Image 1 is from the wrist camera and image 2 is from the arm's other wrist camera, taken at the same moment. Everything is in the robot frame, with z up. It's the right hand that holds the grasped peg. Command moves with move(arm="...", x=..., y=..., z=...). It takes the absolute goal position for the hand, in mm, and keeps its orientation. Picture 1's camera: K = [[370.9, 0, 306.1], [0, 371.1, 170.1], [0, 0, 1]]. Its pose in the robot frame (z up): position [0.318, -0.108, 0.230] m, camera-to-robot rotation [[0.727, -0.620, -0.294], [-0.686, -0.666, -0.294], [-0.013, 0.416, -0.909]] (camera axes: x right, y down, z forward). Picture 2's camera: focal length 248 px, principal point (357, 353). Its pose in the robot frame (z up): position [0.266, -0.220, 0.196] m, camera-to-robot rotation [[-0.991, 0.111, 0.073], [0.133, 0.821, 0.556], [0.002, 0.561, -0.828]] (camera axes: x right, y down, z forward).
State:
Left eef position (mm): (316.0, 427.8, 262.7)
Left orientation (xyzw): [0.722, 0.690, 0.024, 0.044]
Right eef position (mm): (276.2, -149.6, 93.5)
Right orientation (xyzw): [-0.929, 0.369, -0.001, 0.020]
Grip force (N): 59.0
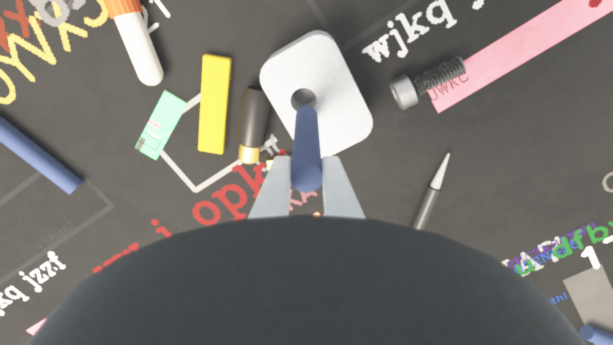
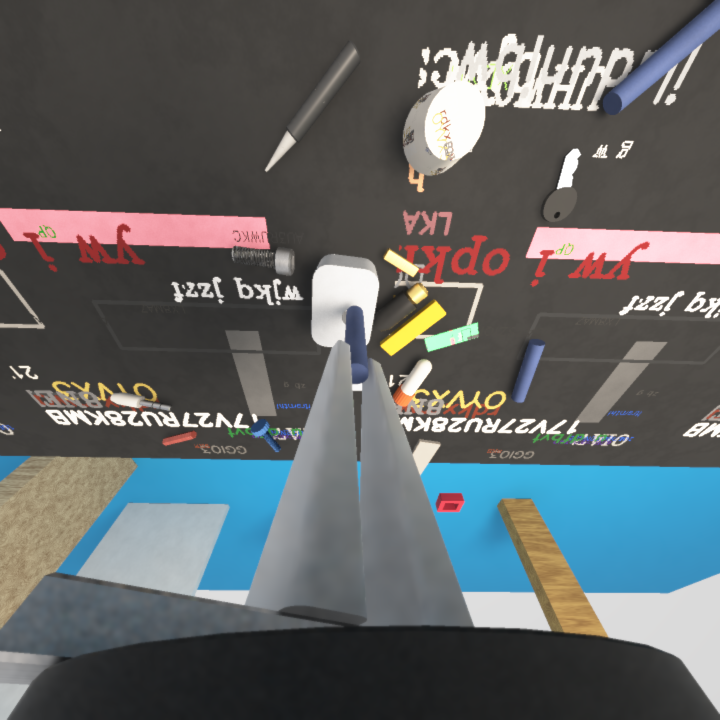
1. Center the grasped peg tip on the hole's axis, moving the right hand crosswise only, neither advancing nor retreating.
move(arm="right", x=279.6, y=-143.4, z=93.5)
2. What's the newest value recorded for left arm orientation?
[0.722, 0.690, 0.024, 0.044]
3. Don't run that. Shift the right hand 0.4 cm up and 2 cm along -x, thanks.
move(arm="right", x=256.2, y=-149.6, z=97.5)
